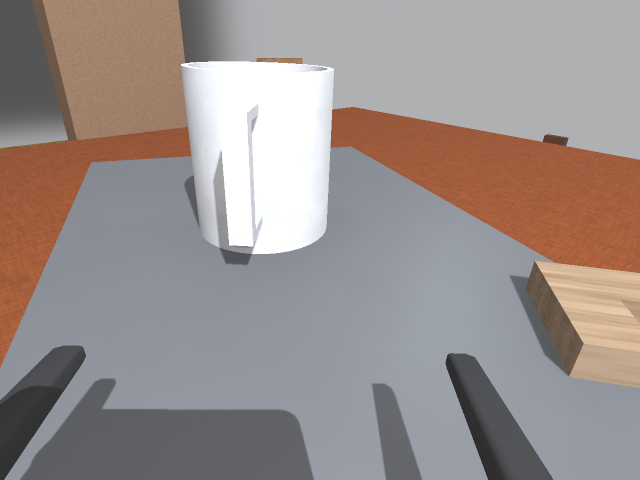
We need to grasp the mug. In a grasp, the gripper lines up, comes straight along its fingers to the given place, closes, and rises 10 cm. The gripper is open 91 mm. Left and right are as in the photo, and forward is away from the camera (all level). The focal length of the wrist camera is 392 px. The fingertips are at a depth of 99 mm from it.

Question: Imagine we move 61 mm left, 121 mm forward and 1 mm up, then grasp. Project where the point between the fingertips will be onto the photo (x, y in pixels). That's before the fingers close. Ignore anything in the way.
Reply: (178, 184)

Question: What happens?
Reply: It's held firmly, and lifts cleanly.

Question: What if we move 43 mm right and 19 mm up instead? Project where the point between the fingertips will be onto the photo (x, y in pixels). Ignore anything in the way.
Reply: (451, 297)

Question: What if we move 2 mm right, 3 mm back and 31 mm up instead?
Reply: (272, 254)
